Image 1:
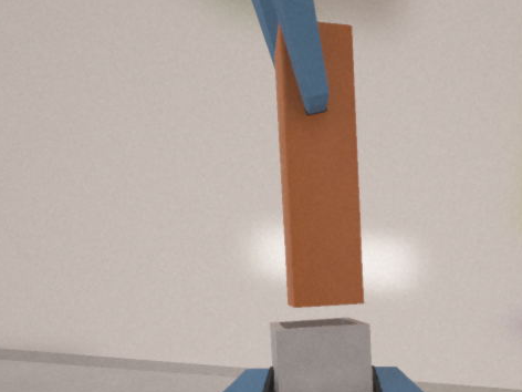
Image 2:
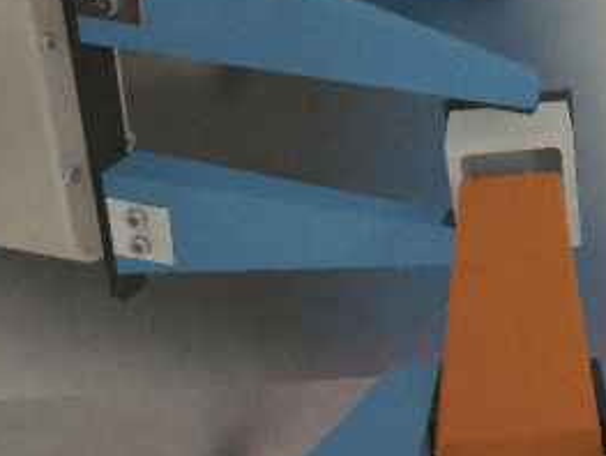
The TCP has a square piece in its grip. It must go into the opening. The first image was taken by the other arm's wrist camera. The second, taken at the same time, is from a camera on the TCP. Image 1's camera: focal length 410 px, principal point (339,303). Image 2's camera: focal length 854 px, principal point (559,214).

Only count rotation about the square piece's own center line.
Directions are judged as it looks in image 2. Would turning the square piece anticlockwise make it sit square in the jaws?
no
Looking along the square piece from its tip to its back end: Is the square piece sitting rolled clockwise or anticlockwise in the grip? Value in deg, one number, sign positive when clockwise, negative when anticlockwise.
5
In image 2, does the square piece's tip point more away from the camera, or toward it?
away
